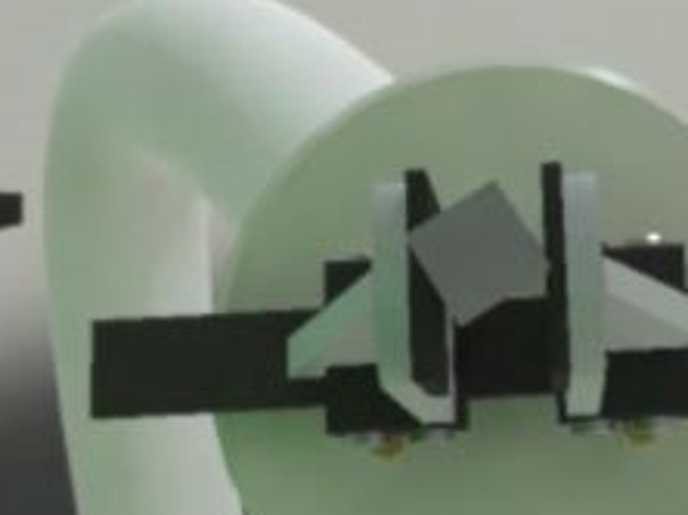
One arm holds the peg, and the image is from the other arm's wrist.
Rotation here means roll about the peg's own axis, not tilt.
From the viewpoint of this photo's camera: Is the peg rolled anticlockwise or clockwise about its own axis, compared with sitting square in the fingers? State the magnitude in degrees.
anticlockwise, 29.5 degrees
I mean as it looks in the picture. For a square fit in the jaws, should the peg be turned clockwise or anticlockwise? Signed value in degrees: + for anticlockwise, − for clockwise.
-29.5
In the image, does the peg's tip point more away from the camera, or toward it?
toward
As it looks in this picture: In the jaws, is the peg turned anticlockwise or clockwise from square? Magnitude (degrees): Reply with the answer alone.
anticlockwise, 29.5 degrees
